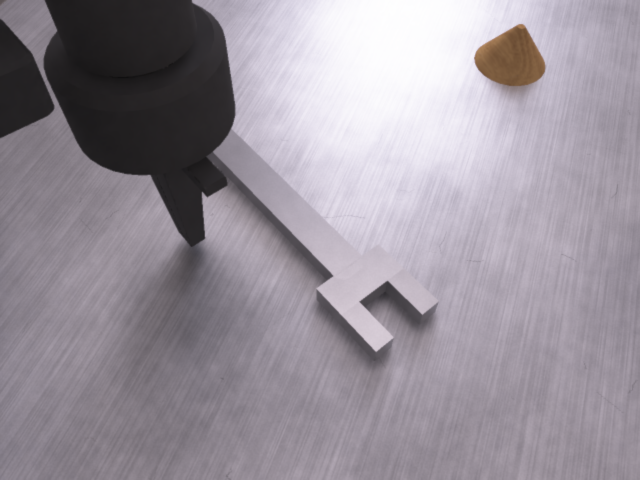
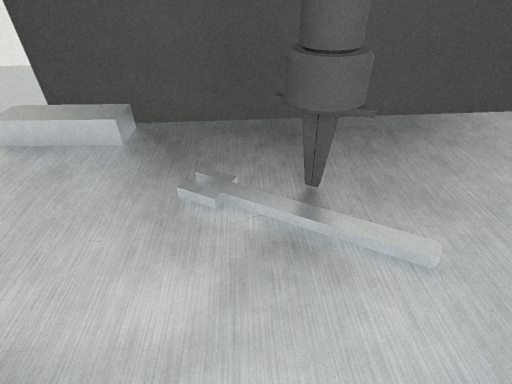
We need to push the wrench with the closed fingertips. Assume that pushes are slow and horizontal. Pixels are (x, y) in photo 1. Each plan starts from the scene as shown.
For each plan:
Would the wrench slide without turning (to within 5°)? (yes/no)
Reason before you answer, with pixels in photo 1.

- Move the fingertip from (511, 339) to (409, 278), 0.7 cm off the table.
Center of mass: (277, 200)
Looking along the push, its line passes 0.1 cm right of the center of mass.
That leaves almost no lever to turn it.
Answer: yes

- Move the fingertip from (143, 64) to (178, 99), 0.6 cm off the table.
Center of mass: (277, 200)
The line of the push goes through the center of mass.
That leaves almost no lever to turn it.
Answer: yes

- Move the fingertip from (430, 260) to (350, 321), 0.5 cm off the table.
Center of mass: (277, 200)
Looking along the push, its line passes 8.4 cm left of the center of mass.
Pushing on the left turns it clockwise.
Answer: no

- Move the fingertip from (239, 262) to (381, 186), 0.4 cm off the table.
Center of mass: (277, 200)
Looking along the push, its line passes 2.3 cm right of the center of mass.
Pushing on the right turns it counterclockwise.
Answer: no

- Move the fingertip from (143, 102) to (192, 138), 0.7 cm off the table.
Center of mass: (277, 200)
Looking along the push, its line passes 0.1 cm right of the center of mass.
That leaves almost no lever to turn it.
Answer: yes
